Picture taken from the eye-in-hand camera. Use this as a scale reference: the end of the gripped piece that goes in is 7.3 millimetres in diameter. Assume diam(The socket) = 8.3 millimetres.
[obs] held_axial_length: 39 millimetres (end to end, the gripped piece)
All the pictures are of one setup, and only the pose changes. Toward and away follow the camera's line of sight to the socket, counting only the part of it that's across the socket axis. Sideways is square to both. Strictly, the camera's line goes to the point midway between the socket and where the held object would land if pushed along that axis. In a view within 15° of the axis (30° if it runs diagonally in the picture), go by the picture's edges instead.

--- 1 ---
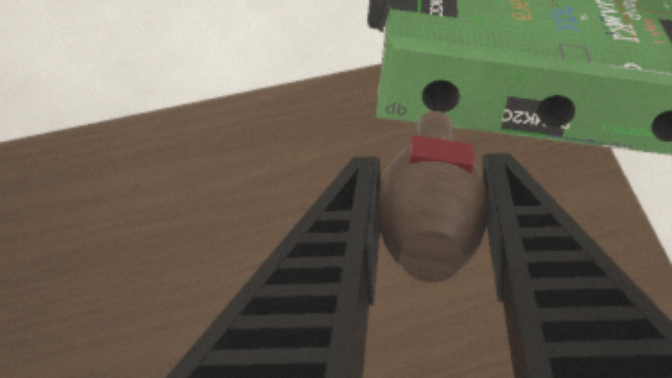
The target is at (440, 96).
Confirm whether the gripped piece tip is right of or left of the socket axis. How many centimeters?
left, 0.14 cm

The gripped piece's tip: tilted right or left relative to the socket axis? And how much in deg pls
right, 1°

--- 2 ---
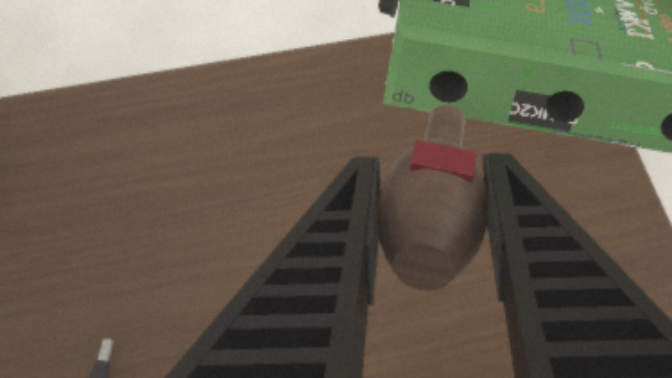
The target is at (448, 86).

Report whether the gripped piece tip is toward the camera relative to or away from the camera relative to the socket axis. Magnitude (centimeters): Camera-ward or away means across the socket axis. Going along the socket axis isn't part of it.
away, 0.02 cm

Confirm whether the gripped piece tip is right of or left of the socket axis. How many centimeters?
0.00 cm

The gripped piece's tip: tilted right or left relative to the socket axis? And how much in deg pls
right, 4°

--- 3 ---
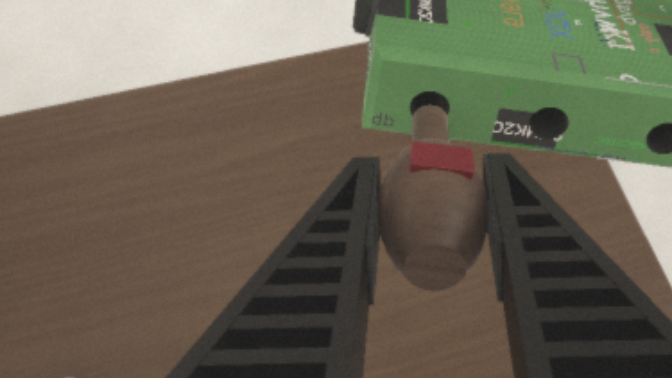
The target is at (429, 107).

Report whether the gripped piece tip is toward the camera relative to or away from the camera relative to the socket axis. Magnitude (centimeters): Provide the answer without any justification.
0.00 cm

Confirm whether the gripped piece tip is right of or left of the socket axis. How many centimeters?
0.00 cm

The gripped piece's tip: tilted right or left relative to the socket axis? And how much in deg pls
0°

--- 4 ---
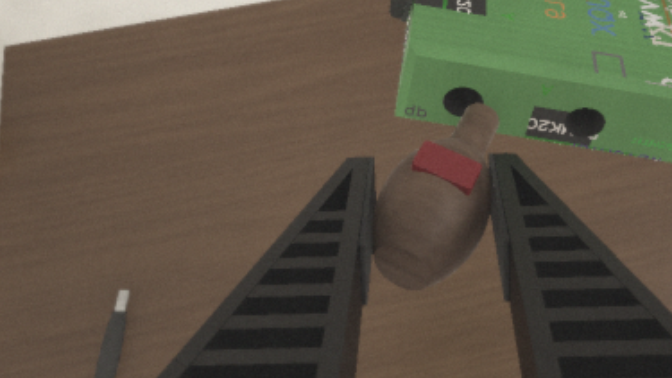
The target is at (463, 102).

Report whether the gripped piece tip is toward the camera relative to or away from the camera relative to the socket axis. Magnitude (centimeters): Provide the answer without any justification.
away, 0.01 cm

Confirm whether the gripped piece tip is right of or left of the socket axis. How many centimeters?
right, 0.40 cm

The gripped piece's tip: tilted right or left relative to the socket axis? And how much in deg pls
right, 20°

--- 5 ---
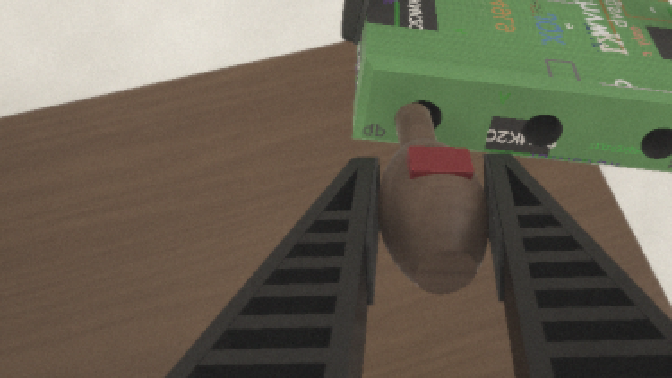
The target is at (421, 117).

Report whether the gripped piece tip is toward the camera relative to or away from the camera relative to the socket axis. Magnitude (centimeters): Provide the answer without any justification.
toward, 0.07 cm

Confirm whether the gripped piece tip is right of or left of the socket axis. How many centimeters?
left, 0.19 cm

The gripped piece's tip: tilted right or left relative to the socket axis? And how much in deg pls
left, 6°

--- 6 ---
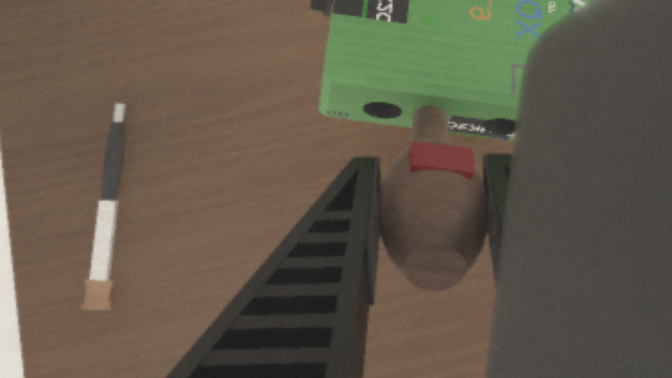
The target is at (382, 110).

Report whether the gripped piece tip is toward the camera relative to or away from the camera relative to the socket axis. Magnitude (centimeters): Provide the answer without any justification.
toward, 0.22 cm

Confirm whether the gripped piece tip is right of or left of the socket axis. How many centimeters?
right, 0.97 cm

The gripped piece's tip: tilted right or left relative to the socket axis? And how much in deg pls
left, 3°

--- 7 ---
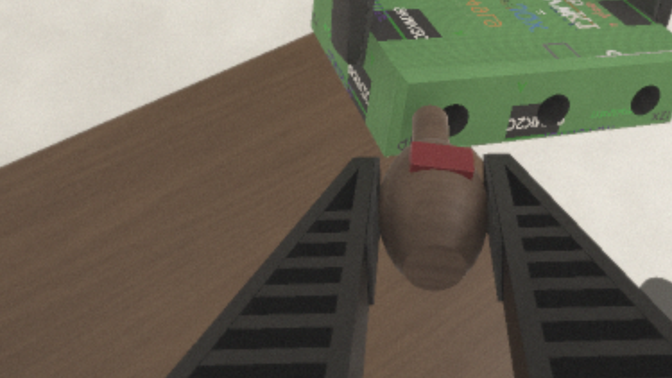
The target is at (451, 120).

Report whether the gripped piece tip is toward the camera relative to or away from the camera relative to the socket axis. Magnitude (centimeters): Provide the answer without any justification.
toward, 0.64 cm

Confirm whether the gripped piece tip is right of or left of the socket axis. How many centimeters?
left, 0.33 cm

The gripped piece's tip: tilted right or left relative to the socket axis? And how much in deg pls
right, 19°

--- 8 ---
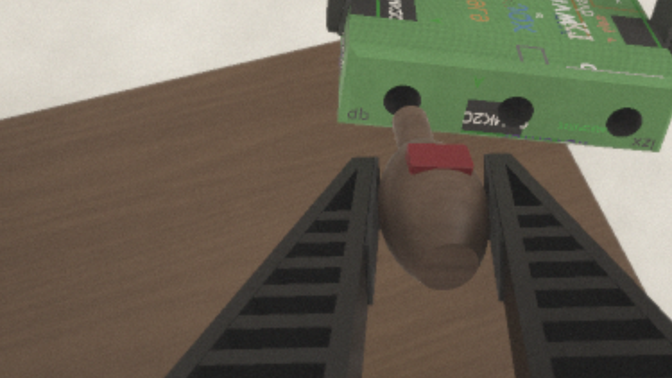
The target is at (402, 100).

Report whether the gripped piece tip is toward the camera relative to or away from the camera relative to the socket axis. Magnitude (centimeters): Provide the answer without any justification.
toward, 0.40 cm

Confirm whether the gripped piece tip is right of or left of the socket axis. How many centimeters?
right, 0.11 cm

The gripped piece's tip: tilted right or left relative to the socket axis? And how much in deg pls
left, 6°
